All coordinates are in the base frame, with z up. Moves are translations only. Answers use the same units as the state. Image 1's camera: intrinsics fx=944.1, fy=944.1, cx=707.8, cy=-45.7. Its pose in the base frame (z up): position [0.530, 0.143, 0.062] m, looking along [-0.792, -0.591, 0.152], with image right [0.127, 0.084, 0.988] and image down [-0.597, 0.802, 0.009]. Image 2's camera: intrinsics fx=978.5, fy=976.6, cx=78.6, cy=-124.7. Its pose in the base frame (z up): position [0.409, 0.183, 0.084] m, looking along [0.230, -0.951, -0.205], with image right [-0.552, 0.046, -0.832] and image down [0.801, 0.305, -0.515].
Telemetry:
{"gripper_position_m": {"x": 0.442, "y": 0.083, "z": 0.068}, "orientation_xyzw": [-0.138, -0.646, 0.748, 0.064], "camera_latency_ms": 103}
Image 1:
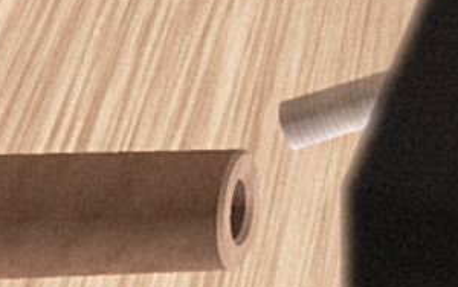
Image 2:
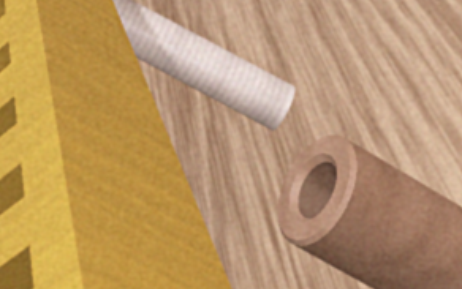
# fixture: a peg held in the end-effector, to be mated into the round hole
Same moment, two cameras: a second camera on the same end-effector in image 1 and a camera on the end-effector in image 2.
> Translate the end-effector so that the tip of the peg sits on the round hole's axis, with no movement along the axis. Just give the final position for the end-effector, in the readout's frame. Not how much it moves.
{"x": 0.444, "y": 0.092, "z": 0.068}

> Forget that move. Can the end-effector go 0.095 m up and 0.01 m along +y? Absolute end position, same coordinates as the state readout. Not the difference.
{"x": 0.442, "y": 0.093, "z": 0.163}
